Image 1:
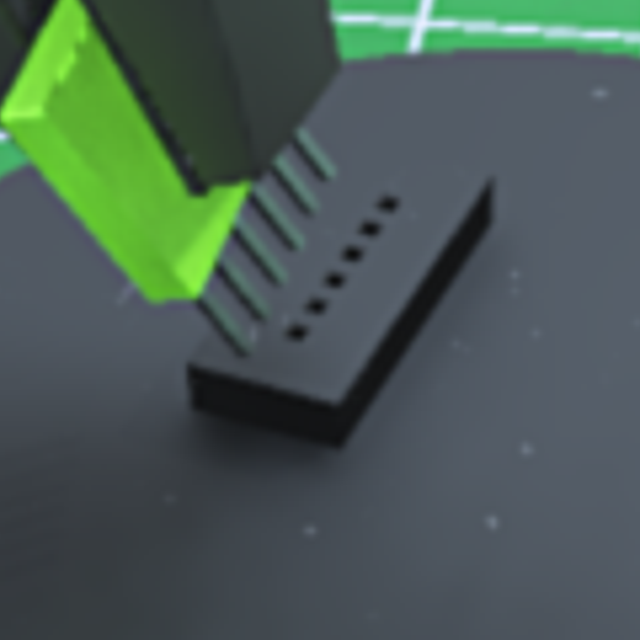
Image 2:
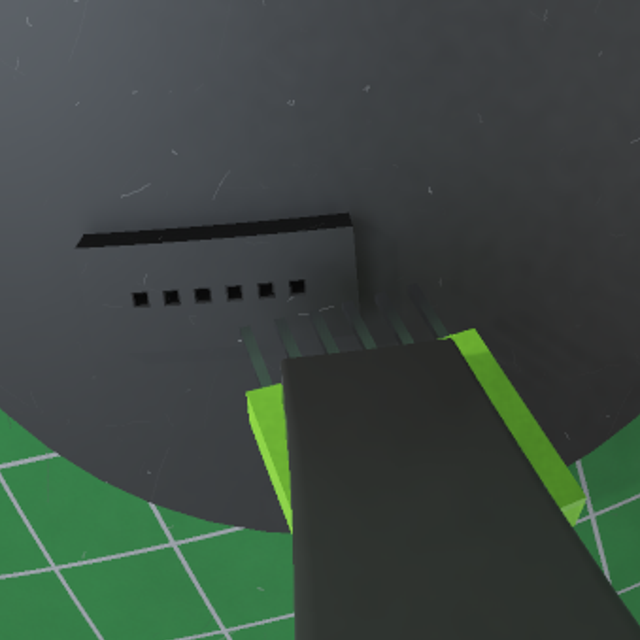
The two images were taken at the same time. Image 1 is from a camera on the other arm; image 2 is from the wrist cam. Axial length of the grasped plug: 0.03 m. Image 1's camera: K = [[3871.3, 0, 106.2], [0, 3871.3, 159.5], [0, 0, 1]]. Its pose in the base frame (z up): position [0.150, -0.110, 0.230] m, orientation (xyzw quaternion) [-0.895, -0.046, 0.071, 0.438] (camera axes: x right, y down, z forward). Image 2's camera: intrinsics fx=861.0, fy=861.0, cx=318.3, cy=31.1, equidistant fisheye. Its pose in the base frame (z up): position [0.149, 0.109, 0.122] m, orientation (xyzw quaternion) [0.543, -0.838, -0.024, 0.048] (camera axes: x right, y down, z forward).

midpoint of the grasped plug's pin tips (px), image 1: (288, 262)
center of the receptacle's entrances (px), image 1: (342, 266)
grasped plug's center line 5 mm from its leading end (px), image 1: (255, 221)
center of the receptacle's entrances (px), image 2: (218, 294)
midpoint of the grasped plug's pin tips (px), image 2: (330, 309)
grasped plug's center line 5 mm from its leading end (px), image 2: (348, 344)
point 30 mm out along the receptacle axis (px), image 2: (198, 439)
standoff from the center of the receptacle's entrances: 10 mm
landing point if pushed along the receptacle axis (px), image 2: (324, 273)
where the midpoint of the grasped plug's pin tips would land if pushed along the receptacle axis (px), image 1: (295, 359)
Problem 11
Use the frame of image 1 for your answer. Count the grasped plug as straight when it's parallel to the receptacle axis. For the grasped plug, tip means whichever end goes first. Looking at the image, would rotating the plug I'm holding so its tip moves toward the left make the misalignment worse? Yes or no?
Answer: No
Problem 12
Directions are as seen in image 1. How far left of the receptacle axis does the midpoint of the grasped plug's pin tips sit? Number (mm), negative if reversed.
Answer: 4
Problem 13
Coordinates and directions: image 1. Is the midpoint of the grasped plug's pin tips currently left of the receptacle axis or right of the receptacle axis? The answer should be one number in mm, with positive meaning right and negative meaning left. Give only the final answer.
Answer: -4
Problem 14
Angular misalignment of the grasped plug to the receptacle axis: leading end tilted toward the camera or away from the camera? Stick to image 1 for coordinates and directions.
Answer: away
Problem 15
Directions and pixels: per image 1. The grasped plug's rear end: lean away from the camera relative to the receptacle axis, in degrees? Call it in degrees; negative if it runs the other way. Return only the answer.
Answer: -3
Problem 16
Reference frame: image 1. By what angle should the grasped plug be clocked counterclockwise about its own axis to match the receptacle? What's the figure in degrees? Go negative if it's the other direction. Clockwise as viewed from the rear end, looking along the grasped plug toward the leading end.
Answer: 0
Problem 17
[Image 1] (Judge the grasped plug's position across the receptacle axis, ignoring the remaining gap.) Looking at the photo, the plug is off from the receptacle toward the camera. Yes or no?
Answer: Yes
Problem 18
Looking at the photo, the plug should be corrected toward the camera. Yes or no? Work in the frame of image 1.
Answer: No
